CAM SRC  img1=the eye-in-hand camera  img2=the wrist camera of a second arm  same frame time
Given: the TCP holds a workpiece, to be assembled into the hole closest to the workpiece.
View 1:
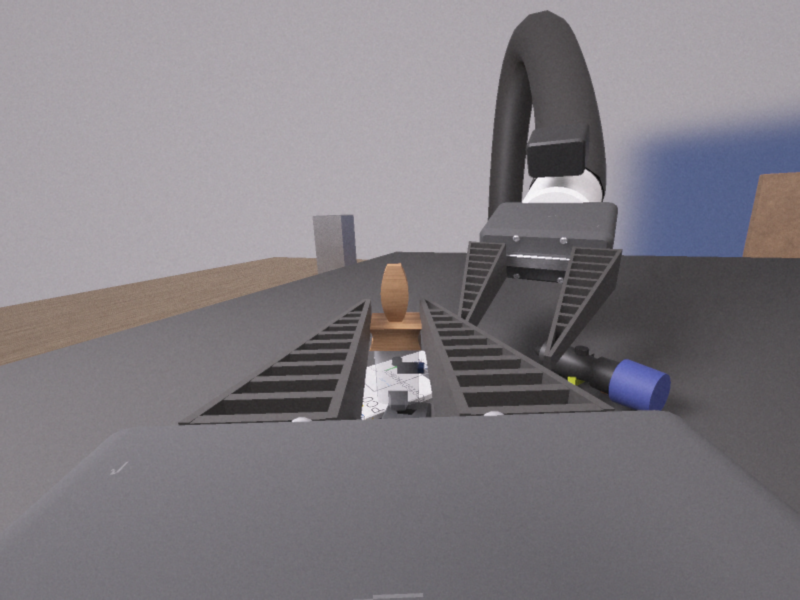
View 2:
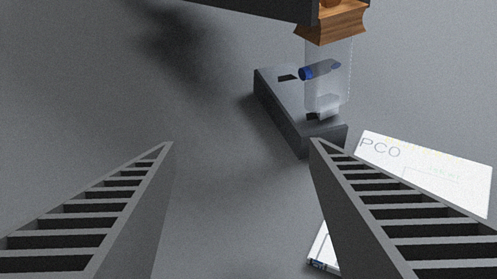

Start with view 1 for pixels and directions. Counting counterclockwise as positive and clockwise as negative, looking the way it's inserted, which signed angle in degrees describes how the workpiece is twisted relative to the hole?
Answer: 10°

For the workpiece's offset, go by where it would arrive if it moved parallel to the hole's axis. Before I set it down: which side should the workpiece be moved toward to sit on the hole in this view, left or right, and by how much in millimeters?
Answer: Right, 3.7 millimeters

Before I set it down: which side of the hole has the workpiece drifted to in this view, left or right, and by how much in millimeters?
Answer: Left, 3.7 millimeters

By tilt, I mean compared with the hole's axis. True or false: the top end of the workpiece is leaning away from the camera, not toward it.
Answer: False

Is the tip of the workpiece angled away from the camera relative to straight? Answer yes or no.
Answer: yes

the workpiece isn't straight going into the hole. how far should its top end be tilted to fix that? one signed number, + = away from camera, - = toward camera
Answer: +8°

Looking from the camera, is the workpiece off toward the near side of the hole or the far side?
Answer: Far side

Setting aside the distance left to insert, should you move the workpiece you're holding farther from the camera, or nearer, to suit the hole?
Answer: Nearer
